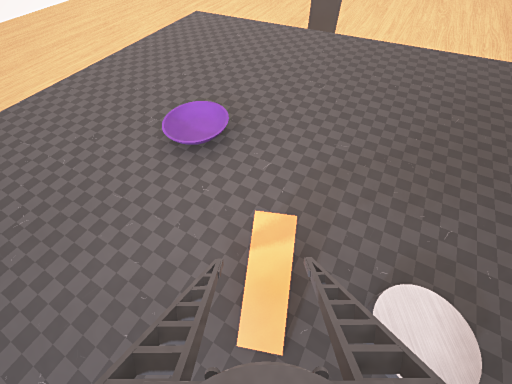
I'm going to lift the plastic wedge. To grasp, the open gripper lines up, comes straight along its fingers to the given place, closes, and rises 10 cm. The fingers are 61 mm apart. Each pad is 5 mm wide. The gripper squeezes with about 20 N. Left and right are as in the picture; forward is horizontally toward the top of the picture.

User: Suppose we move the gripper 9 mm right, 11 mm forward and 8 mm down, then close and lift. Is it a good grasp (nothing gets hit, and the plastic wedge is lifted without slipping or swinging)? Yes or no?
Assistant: Yes
